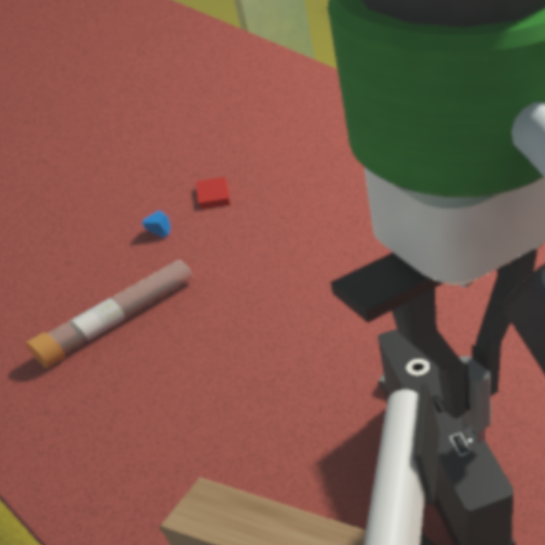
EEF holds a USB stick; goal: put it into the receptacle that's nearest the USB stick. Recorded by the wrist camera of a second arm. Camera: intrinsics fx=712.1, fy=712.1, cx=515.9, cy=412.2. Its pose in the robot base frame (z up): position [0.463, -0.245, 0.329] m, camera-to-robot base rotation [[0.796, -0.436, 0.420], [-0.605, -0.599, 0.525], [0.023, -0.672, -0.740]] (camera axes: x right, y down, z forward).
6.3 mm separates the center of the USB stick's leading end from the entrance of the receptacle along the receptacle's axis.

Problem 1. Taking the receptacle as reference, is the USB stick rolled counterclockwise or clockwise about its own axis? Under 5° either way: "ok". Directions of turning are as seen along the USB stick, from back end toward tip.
counterclockwise

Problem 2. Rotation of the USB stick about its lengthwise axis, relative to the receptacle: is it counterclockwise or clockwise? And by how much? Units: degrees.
counterclockwise, 18°

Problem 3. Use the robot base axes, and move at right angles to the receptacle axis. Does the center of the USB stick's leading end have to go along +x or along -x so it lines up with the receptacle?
-x

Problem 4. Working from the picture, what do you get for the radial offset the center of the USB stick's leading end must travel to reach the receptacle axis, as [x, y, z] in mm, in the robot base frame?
[-6.0, 3.3, 0.0]

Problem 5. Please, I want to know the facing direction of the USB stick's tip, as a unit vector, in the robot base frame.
[0.00, 0.00, -1.00]

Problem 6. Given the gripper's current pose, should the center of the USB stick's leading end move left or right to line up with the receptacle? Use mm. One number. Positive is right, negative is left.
-6.8

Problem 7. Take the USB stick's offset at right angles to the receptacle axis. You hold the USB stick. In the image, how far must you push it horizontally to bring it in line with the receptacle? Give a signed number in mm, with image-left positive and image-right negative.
+6.8 mm

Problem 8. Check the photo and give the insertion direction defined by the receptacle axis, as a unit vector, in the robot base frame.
[0.00, 0.00, -1.00]
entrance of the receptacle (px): x=460, y=444
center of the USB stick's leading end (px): x=473, y=434
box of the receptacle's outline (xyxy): [451, 434, 469, 454]
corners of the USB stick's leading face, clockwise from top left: x=462, y=429, x=469, y=425, x=485, y=439, x=478, y=443
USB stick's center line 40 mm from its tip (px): x=472, y=375
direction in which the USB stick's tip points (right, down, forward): [-0.02, 0.67, 0.74]
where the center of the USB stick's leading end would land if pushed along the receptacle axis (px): x=474, y=442
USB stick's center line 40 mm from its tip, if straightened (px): x=472, y=375
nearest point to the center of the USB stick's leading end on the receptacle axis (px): x=459, y=435
